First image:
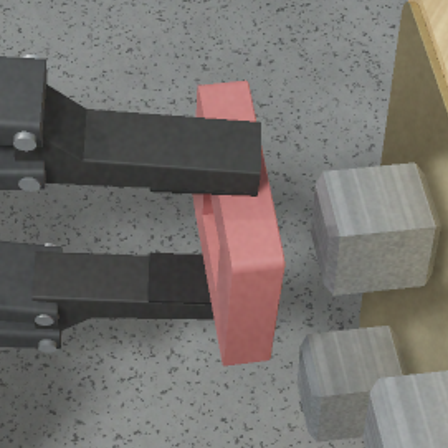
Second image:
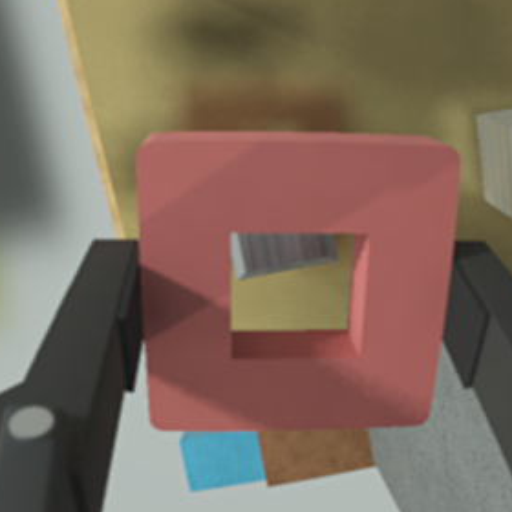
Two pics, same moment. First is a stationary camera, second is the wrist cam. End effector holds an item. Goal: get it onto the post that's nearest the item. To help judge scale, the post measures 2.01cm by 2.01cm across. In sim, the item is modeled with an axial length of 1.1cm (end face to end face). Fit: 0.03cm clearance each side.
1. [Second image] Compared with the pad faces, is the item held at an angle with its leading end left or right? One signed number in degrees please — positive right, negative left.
-1
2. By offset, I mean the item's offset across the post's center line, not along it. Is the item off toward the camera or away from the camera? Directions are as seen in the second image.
away from the camera
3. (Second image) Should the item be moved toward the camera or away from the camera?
toward the camera
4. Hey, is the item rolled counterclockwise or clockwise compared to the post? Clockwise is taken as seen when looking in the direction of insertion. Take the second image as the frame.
clockwise
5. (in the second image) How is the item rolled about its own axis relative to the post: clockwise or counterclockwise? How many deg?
clockwise, 12°
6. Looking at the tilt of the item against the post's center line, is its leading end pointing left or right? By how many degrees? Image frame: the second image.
left, 1°
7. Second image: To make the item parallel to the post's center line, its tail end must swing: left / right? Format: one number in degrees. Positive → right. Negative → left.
-1
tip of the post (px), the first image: (319, 234)
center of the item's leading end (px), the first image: (259, 224)
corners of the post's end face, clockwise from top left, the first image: (315, 184), (328, 236), (323, 284), (310, 232)
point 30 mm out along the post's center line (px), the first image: (189, 247)
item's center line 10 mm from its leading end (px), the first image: (216, 229)
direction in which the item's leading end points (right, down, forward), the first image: [0.99, -0.12, 0.12]
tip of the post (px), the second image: (279, 224)
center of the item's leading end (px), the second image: (291, 273)
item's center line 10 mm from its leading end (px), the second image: (297, 295)
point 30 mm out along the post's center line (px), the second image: (296, 282)
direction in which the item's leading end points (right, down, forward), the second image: [-0.01, -0.36, 0.93]
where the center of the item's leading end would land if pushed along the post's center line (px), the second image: (284, 249)
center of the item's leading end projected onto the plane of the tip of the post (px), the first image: (315, 218)
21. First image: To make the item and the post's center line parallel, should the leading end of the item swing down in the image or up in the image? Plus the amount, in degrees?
down, 1°
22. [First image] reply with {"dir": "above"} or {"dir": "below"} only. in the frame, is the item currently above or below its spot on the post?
{"dir": "above"}
